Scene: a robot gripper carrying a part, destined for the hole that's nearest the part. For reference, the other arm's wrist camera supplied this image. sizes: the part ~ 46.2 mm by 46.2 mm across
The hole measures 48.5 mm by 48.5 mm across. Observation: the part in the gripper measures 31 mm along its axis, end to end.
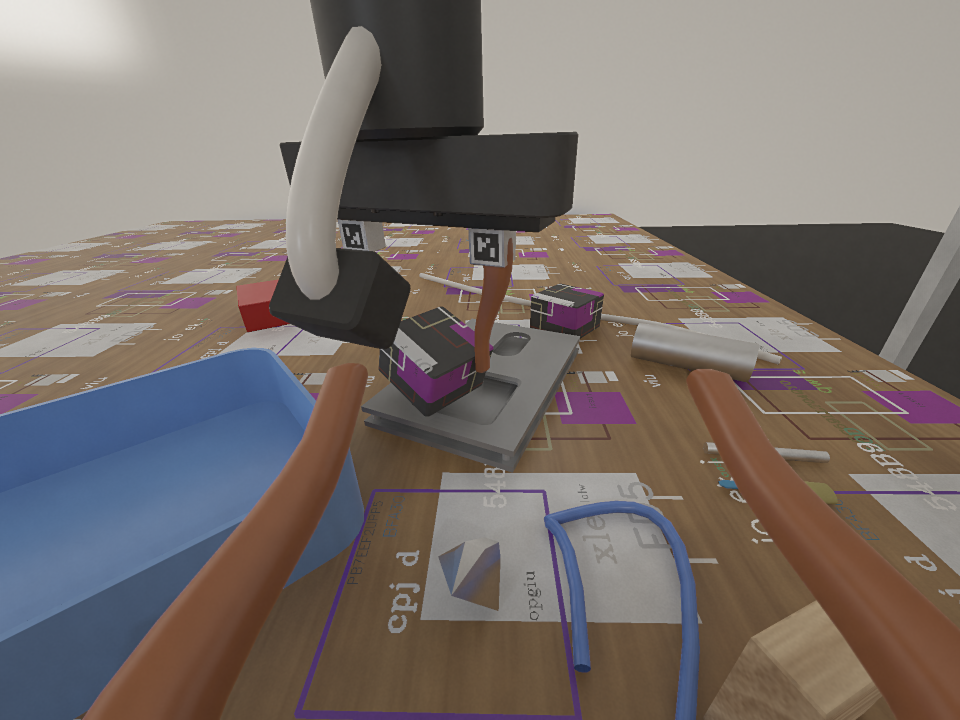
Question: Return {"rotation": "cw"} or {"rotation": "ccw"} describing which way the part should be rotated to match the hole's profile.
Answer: {"rotation": "ccw"}
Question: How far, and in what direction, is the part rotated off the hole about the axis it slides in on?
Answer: 18 degrees clockwise
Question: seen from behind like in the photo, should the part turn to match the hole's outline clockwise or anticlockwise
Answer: anticlockwise
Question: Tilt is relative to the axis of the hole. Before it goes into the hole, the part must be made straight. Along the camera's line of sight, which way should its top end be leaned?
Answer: Away from the camera
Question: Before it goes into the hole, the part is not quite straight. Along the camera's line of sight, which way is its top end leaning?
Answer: Toward the camera
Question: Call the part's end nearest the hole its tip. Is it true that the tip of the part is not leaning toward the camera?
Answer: Yes
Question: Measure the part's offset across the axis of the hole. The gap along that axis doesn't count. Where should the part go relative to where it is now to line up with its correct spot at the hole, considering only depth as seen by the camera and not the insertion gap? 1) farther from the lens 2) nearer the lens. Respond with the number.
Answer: 2
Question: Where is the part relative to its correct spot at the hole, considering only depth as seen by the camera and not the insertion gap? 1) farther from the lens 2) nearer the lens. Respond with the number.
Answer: 1
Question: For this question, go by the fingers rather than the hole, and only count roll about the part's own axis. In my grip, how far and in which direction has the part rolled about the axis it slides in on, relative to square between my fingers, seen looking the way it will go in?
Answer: 19° clockwise
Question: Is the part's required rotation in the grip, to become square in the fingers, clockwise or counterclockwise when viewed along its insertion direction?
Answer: Counterclockwise
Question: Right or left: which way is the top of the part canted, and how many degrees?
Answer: Right, 12 degrees
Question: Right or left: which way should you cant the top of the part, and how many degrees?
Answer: Left, 12 degrees
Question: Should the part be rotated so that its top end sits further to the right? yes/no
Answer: no
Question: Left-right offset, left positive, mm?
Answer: 21.7 mm
